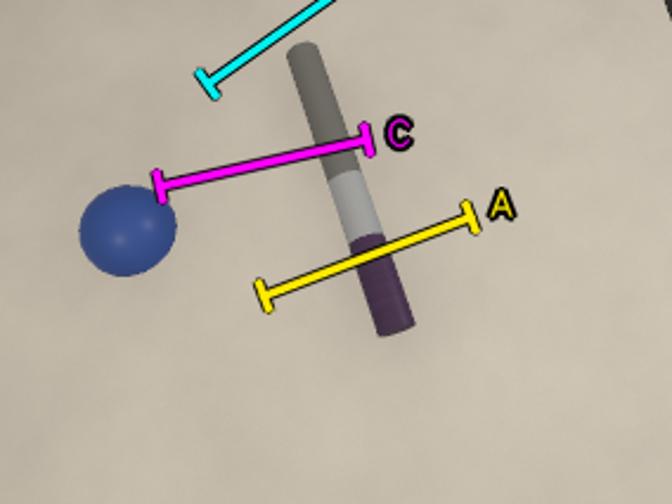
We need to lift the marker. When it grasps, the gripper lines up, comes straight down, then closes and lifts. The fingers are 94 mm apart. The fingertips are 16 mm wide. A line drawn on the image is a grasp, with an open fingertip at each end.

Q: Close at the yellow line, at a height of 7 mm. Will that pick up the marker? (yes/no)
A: yes
